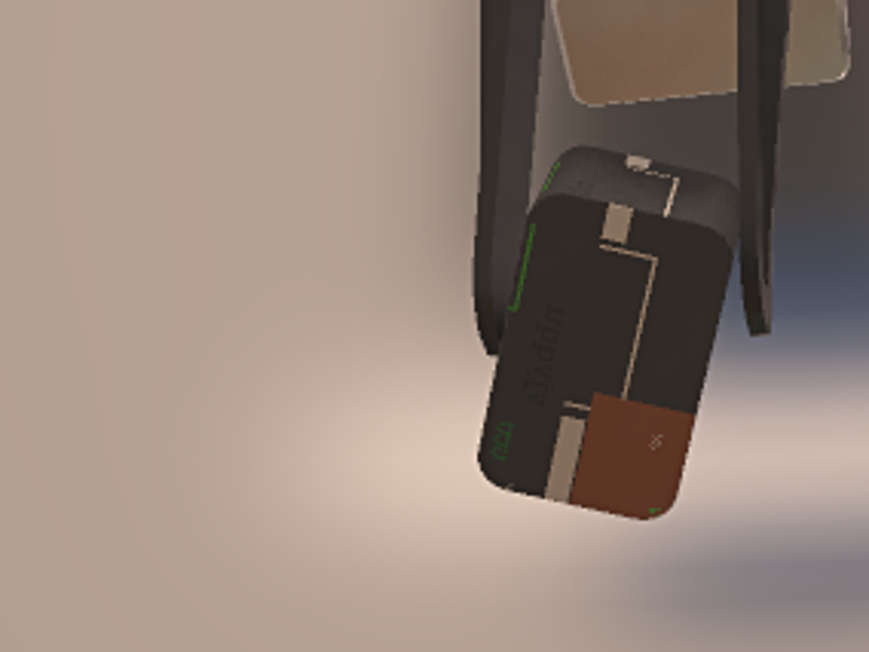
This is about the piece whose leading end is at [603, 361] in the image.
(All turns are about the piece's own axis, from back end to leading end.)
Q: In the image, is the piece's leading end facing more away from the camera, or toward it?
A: toward

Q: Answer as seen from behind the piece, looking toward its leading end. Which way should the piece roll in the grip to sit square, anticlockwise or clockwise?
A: clockwise

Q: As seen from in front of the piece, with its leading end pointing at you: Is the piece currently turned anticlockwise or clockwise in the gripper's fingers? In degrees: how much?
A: clockwise, 18.6 degrees

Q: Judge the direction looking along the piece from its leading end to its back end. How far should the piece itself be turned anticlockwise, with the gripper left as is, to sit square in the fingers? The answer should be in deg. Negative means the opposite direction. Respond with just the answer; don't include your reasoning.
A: 18.6
